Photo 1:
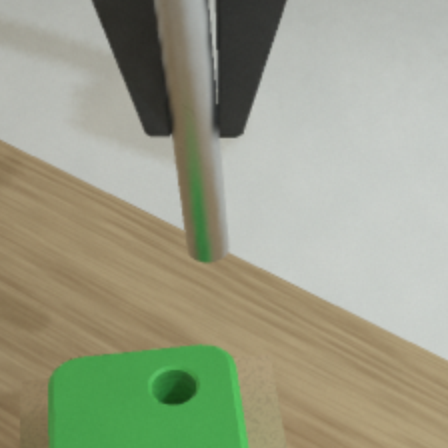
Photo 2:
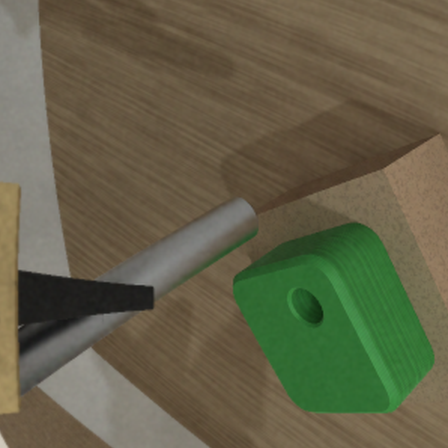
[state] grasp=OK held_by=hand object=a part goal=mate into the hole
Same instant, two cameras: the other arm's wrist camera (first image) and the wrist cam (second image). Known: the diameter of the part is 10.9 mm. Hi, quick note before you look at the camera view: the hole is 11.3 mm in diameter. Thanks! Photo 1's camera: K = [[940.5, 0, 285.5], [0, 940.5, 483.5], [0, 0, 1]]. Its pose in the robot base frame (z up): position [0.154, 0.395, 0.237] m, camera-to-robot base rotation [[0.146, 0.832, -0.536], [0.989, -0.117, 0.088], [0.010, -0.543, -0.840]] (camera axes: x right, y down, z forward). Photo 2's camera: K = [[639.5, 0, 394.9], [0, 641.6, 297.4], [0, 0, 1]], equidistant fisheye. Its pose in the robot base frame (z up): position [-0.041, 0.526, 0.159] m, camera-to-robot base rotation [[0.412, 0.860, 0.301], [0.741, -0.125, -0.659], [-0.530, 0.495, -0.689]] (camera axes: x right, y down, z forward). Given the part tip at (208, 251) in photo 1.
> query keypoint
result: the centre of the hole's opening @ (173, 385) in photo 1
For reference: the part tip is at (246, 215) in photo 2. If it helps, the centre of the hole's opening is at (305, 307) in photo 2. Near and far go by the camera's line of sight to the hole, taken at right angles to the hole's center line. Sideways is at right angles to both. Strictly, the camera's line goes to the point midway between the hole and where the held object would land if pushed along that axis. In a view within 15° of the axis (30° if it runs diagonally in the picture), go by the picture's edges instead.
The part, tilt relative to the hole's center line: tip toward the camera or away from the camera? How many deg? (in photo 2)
toward, 1°
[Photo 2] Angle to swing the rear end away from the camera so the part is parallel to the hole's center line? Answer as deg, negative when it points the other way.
-1
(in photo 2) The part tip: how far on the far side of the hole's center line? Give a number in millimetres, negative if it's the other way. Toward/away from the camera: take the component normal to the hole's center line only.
-19
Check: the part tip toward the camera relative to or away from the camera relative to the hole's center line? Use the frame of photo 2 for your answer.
toward
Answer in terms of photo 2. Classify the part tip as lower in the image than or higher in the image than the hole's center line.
higher
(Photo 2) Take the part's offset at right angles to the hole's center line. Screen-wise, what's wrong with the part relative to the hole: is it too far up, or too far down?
It's too far up on the screen.
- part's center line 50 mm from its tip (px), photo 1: (189, 74)
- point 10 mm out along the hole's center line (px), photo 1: (169, 358)
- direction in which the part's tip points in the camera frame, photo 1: [0.01, 0.54, 0.84]
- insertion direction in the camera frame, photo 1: [-0.01, 0.54, 0.84]
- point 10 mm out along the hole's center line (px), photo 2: (282, 326)
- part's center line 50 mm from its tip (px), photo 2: (74, 324)
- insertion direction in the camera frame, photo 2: [0.53, -0.49, 0.69]
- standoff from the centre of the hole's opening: 13 mm
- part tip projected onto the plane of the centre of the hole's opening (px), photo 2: (282, 193)
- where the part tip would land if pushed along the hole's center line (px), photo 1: (211, 288)
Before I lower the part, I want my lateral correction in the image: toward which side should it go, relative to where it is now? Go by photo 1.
The left.
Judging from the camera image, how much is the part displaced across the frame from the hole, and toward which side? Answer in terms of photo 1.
12 mm toward the right
